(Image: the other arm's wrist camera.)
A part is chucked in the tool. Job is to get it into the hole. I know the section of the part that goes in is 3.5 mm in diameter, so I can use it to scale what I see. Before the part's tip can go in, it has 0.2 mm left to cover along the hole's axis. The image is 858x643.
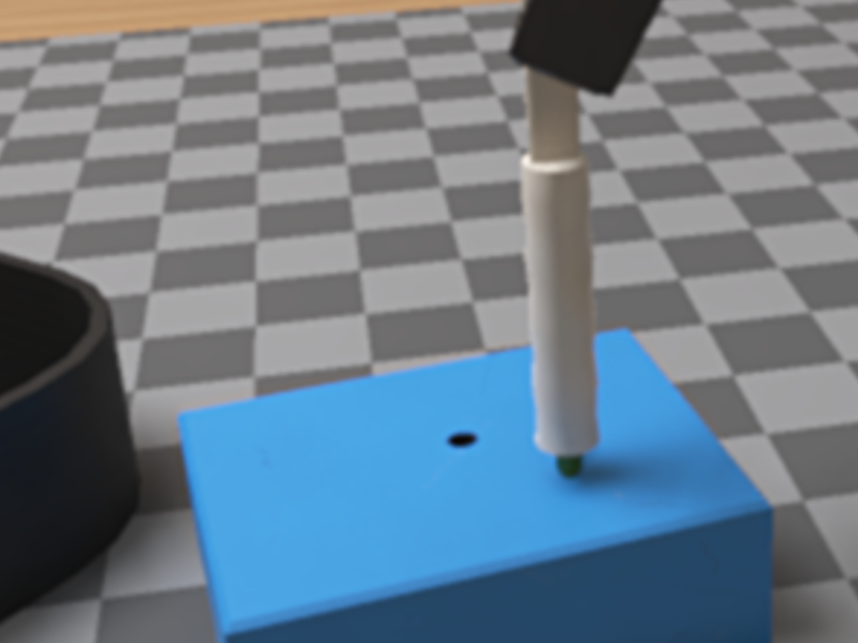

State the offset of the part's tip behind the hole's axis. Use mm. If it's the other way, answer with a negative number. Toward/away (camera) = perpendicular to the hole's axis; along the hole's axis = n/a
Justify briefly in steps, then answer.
Tip at [569, 473], hole at [462, 439]
Gap along the axis ≈ 0.2 mm
Pushed straight in, it lands at [569, 474]
Its miss has a component of 42.3 px toward the viewer
Scale that way ≈ 3.96 px/mm
Offset = 42.3 / 3.96 = 10.7 mm
So: -10.7
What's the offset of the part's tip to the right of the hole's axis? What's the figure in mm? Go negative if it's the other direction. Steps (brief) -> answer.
Tip at [569, 473], hole at [462, 439]
Gap along the axis ≈ 0.2 mm
Pushed straight in, it lands at [569, 474]
Its miss has a component of 105.2 px to the right
Scale that way ≈ 7.62 px/mm
Offset = 105.2 / 7.62 = 13.8 mm
So: 13.8
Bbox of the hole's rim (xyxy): [447, 432, 476, 447]
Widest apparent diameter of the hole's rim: 29 px
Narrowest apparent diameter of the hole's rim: 15 px
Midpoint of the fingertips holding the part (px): [559, 62]
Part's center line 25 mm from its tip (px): [561, 298]
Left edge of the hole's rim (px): [447, 440]
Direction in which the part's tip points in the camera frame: [0.02, 0.91, 0.41]
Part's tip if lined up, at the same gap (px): [462, 438]
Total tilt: 0°
